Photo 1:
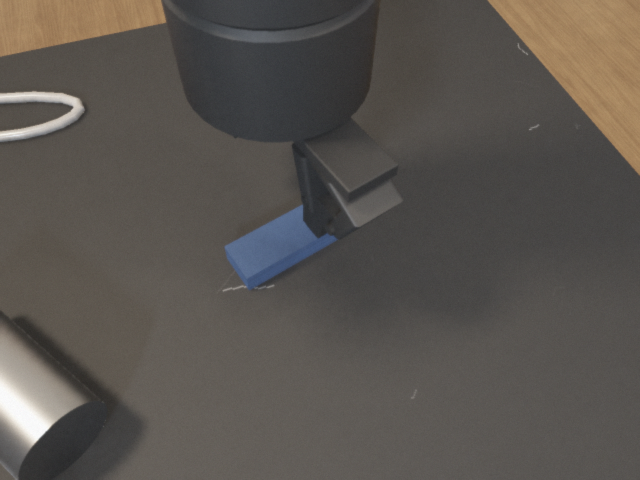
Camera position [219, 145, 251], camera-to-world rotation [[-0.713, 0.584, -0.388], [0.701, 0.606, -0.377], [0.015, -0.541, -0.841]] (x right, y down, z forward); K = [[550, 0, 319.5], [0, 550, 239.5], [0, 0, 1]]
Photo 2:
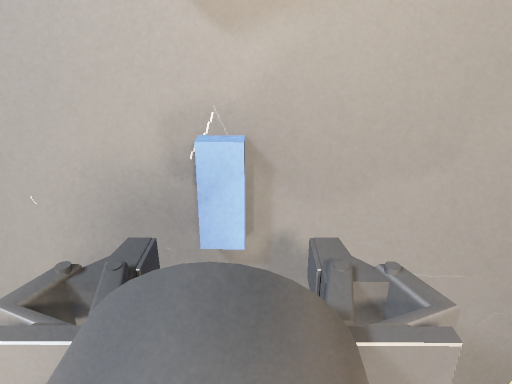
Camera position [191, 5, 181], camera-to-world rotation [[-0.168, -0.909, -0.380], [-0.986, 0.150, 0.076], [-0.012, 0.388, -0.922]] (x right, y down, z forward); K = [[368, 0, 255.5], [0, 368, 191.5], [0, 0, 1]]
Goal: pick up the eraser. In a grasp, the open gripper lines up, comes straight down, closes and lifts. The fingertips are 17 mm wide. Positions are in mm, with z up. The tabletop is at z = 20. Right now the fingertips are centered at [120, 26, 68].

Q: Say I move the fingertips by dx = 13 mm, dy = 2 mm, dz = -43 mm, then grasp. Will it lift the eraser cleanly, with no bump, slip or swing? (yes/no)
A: yes

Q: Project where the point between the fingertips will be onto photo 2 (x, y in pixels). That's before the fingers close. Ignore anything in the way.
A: [230, 182]

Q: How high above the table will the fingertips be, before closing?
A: 4 mm
